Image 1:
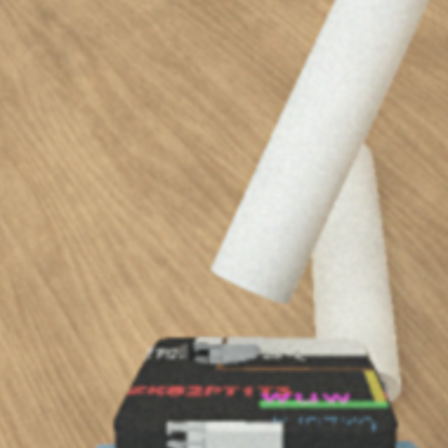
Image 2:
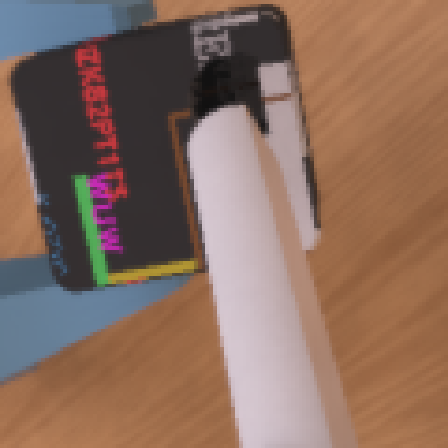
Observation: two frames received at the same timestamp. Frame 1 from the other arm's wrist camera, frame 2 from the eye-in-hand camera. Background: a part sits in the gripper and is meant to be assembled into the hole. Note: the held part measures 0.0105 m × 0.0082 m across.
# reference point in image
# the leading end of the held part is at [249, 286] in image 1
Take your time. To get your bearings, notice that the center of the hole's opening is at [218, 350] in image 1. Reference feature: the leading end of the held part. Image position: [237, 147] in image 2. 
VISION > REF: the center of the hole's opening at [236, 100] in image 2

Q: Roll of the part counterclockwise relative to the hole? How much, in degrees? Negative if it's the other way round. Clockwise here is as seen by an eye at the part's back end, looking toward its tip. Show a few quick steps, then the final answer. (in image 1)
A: Across its tip, its midline runs from [212, 270] to [285, 301]
Matched to the hole, that would run from [211, 269] to [288, 304]
So it's rolled about 17° counterclockwise
Final answer: 17
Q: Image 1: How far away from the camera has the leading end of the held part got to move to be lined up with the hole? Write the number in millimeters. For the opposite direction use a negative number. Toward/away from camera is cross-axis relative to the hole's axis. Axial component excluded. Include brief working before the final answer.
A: Tip at [249, 286], hole at [218, 350]
Gap along the axis ≈ 8.2 mm
Pushed straight in, it lands at [249, 350]
Its miss has a component of 0.6 px toward the camera
Scale that way ≈ 2.22 px/mm
Offset = 0.6 / 2.22 = 0.3 mm
Final answer: 0.3
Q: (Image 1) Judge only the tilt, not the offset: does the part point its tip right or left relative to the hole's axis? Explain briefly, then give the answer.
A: Tip at [249, 286]
30 mm back along its center line: [351, 67]
If it were straight, that would be at [250, 40]
The difference has a component of 103.1 px right
At about 8.31 px/mm, that's 103.1 / 8.31 = 12.4 mm
Its back end leans asin(12.4 / 30) = 24° that way, so its tip points left
Final answer: left
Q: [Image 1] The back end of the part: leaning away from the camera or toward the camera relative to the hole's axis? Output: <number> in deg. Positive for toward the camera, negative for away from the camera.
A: -6
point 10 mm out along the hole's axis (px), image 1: [218, 272]
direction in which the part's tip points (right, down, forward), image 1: [-0.41, 0.89, 0.19]
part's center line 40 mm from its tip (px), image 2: [301, 415]
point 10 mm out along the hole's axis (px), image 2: [230, 114]
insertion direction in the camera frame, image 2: [0.02, -0.33, 0.94]
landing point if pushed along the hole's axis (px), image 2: [241, 134]
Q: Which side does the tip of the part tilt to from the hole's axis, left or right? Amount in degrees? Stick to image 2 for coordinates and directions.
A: left, 10°
